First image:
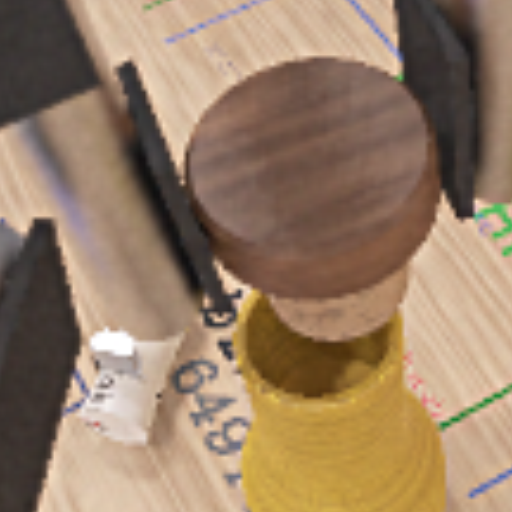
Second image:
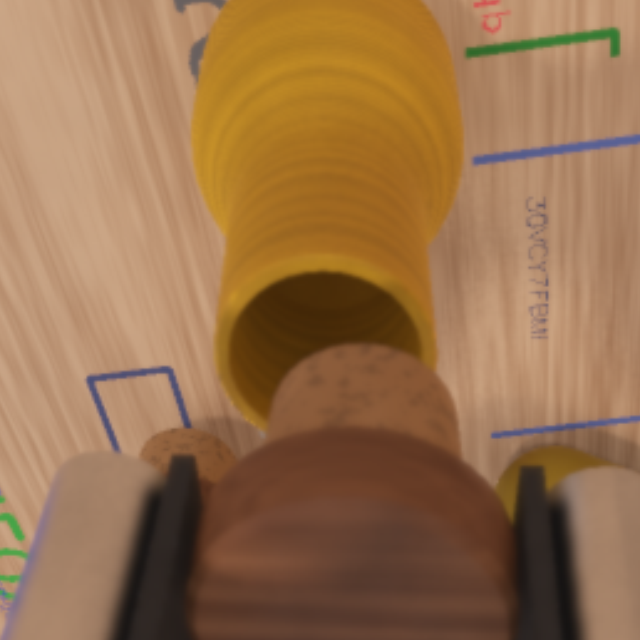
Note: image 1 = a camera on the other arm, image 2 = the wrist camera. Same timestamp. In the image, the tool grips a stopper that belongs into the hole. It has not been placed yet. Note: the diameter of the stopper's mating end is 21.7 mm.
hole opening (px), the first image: (317, 330)
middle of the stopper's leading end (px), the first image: (337, 276)
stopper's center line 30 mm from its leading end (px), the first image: (307, 147)
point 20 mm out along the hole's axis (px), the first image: (303, 256)
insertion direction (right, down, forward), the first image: [0.02, 0.40, 0.92]
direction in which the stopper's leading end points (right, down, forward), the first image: [0.07, 0.37, 0.93]
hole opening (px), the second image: (326, 361)
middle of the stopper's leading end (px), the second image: (364, 426)
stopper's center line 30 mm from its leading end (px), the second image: (352, 632)
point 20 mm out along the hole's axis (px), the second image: (324, 474)
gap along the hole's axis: 0.0121 m
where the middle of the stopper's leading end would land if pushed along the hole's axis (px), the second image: (363, 360)
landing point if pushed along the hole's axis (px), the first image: (343, 320)

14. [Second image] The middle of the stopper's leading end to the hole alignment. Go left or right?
left

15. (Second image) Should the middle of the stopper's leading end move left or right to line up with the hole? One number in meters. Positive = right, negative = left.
-0.0043

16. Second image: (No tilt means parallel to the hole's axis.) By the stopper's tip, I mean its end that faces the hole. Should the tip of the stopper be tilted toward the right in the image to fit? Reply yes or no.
no

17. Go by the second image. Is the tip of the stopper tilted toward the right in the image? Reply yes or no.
yes
